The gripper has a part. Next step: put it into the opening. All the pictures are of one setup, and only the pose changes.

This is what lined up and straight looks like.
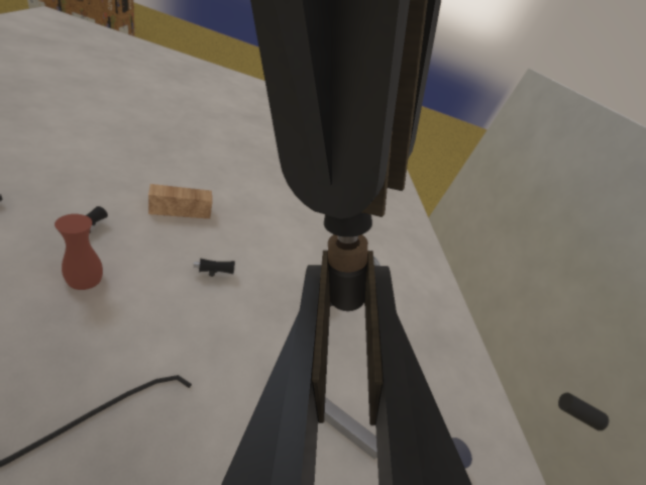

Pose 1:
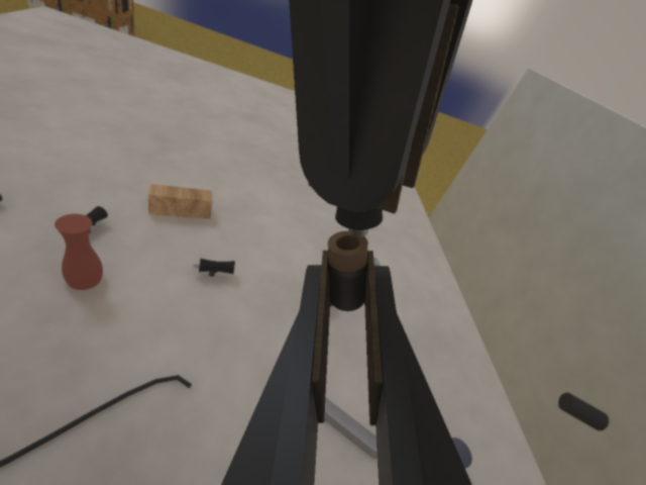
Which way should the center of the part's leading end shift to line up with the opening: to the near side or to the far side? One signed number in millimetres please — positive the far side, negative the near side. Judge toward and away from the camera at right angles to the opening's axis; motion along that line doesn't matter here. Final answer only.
-2.9
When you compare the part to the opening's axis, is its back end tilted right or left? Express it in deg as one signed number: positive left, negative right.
-0.6
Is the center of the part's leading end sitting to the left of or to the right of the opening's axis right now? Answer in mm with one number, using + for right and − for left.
2.8
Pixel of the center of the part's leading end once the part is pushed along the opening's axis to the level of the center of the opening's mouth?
(358, 236)
